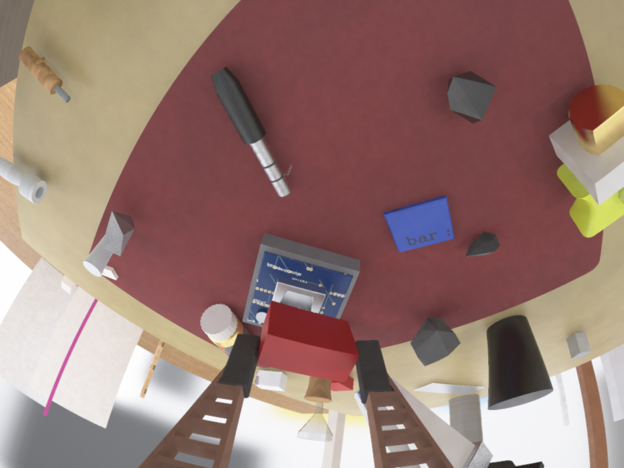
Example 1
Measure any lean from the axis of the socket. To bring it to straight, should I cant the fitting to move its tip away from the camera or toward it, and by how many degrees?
Tip toward the camera, 4.7°

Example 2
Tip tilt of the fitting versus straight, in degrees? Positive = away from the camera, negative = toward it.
+4.7°

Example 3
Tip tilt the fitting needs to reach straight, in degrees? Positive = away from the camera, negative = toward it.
-4.7°

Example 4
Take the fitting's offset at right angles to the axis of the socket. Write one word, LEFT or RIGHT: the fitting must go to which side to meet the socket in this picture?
LEFT

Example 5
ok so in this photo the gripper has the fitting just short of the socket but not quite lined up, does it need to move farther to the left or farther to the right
farther to the left

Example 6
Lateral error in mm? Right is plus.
4 mm

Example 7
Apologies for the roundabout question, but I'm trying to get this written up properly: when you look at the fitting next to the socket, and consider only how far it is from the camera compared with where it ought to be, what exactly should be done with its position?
Move it closer to the camera

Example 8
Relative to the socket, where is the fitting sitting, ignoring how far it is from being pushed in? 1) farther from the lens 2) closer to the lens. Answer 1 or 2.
1

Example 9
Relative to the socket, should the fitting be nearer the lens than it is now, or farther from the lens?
Nearer

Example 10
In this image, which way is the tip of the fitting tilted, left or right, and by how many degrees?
Left, 3.9 degrees

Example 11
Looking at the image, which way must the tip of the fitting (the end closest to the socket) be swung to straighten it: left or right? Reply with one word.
right
